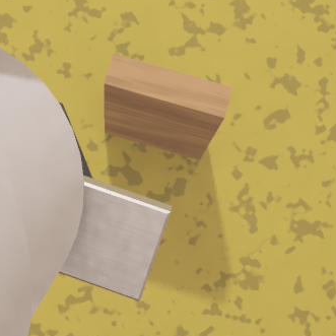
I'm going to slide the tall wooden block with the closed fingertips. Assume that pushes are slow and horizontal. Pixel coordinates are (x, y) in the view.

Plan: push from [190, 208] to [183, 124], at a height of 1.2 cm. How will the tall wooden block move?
It slides, and turns counterclockwise by about 35° (seen from above).

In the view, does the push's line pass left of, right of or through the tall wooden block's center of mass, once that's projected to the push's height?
Right of it

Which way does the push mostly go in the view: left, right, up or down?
up
